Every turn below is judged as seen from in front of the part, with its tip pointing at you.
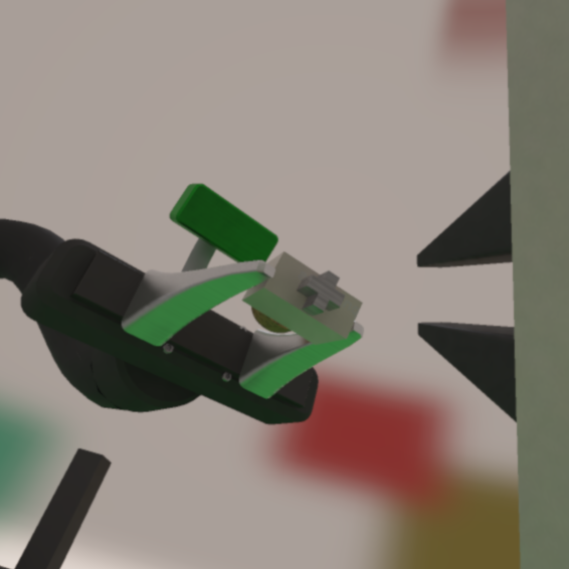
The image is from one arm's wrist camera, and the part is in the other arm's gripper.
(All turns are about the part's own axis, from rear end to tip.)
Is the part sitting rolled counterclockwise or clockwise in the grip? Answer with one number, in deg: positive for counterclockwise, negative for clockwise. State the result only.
-5
